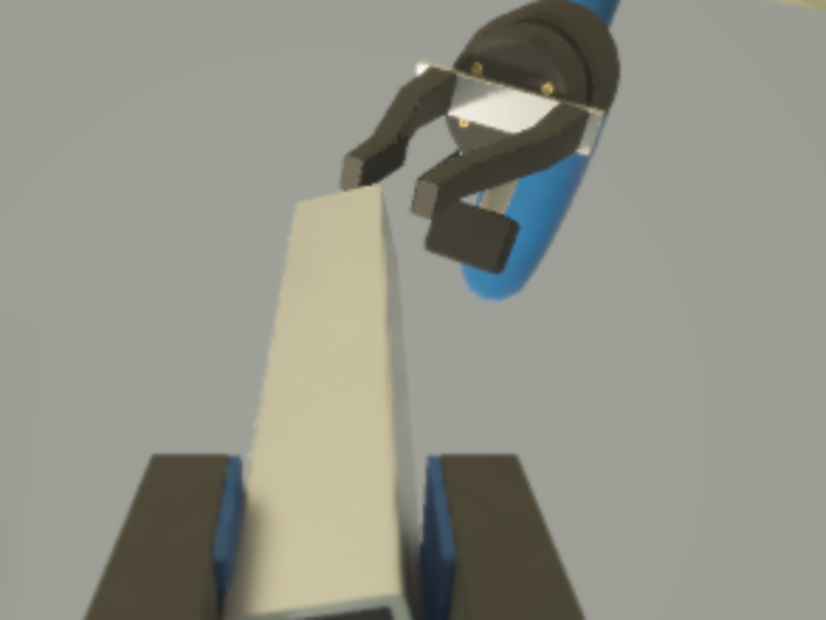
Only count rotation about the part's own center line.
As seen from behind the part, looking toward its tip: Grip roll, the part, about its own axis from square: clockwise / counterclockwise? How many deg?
counterclockwise, 14°
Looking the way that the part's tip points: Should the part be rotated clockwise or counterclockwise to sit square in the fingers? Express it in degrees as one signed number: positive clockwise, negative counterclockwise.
14
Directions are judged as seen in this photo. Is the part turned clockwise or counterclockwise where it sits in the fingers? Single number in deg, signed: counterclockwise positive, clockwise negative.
14
